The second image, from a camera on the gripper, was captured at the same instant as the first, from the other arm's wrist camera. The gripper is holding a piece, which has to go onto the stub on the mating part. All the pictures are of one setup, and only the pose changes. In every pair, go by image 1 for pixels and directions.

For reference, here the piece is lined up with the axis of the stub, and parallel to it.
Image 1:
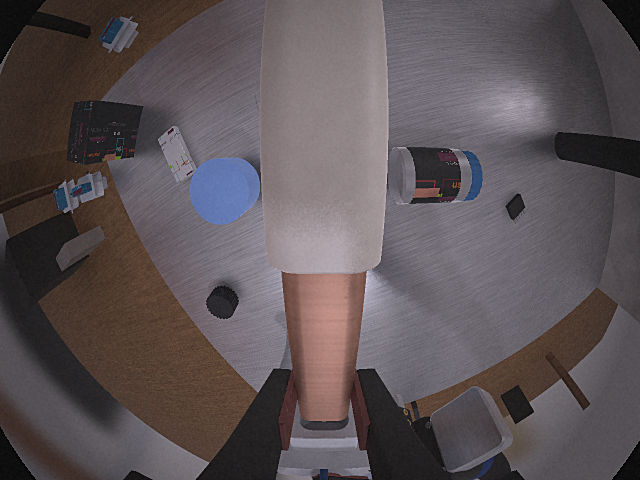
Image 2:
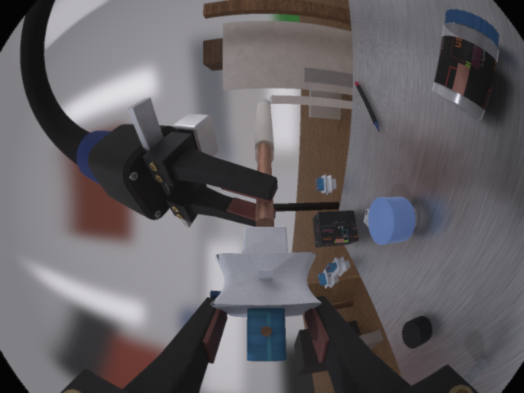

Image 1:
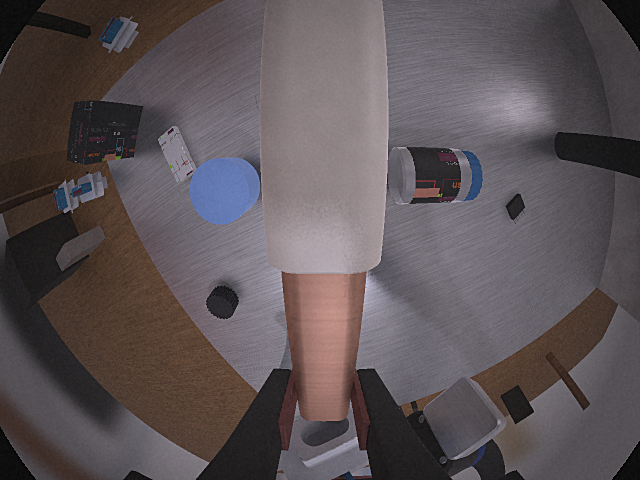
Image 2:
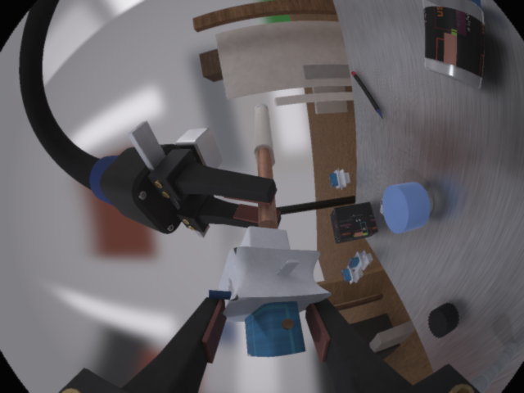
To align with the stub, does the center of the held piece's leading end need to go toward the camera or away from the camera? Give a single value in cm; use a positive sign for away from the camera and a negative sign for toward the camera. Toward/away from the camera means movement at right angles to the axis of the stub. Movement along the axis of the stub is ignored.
0.43
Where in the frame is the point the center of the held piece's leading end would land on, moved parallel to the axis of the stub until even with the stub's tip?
(325, 421)
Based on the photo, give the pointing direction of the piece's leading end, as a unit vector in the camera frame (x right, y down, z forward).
[-0.05, -0.90, -0.43]
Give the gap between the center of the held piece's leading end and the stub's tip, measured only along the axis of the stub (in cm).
0.70 cm
